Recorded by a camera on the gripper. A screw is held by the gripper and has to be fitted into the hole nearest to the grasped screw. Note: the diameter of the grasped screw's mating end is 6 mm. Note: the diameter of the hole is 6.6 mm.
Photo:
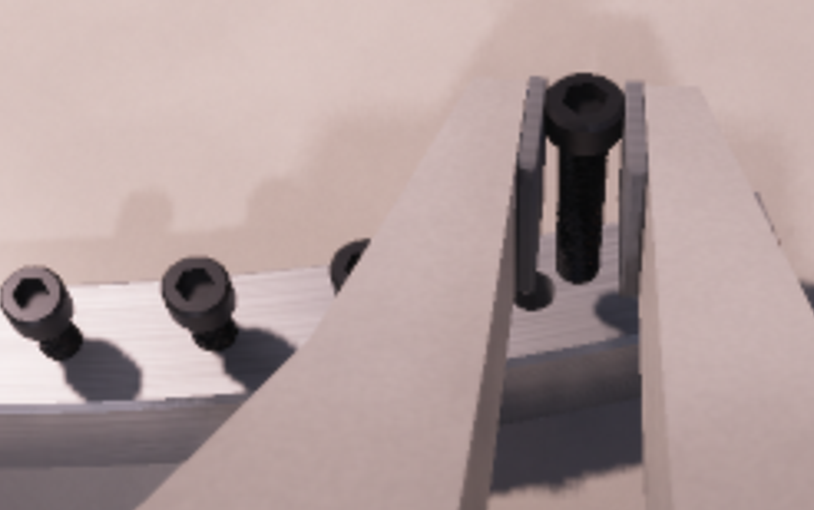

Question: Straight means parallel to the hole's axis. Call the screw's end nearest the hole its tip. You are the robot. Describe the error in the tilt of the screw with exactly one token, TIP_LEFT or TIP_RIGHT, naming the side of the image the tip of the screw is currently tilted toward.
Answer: TIP_RIGHT

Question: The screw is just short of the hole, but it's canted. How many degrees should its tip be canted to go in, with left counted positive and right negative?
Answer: +3°

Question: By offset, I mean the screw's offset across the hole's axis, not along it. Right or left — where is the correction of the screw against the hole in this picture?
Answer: Left

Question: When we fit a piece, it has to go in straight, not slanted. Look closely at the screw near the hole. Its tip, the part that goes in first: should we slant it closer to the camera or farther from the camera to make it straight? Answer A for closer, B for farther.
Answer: B
